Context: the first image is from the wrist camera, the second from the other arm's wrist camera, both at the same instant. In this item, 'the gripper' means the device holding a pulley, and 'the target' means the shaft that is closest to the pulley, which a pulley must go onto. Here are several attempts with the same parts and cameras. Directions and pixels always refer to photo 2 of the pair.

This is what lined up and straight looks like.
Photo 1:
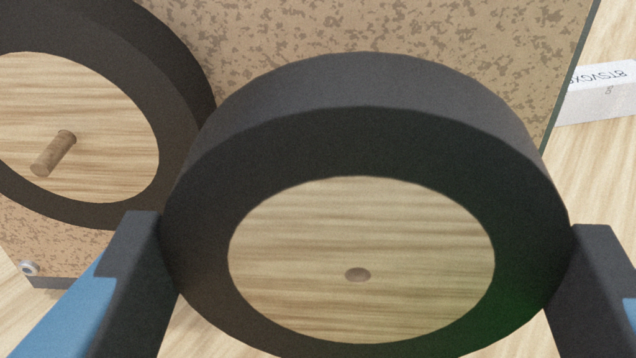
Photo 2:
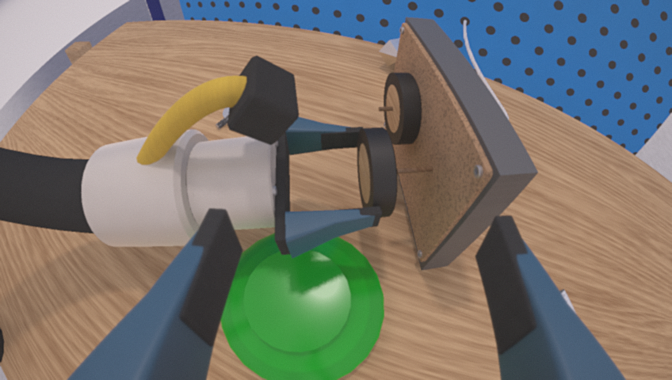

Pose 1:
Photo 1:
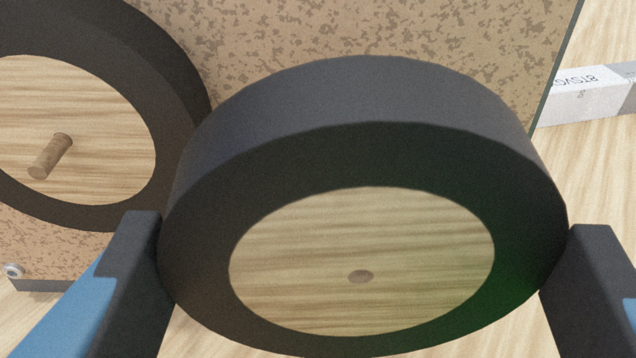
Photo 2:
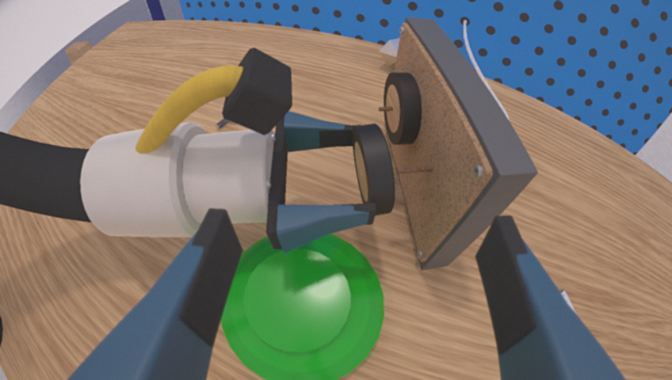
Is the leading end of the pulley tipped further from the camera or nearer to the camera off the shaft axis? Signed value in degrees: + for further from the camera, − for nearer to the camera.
-1
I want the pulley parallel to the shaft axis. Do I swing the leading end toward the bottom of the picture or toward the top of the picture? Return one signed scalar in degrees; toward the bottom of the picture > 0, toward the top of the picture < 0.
5
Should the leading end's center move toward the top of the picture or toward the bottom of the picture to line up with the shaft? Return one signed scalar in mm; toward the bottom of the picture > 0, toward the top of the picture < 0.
2.4
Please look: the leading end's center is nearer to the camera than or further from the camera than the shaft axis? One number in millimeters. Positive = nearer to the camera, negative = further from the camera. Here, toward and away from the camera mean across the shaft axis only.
2.0
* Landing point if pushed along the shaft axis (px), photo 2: (397, 167)

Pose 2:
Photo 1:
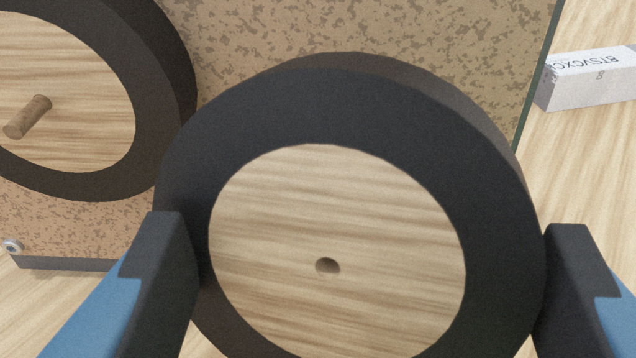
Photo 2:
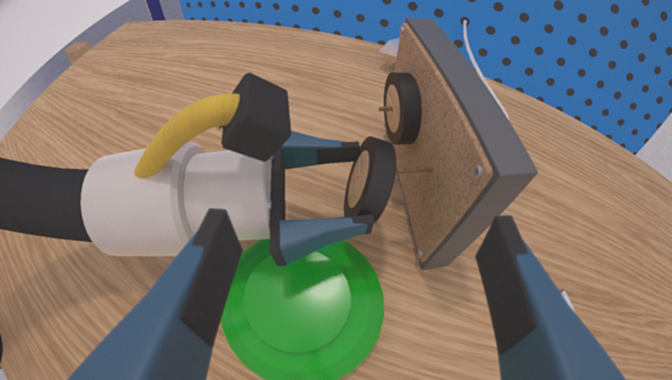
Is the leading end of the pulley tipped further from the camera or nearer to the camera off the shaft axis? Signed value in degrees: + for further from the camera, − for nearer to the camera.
7
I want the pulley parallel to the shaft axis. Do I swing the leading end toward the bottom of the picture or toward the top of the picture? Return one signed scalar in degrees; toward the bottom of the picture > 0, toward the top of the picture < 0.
-19
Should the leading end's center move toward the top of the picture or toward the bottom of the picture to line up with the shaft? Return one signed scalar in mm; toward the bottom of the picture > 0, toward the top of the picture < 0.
-7.1
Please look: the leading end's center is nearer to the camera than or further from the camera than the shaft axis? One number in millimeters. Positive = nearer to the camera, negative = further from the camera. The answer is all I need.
-5.1
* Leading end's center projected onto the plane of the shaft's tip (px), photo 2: (395, 182)
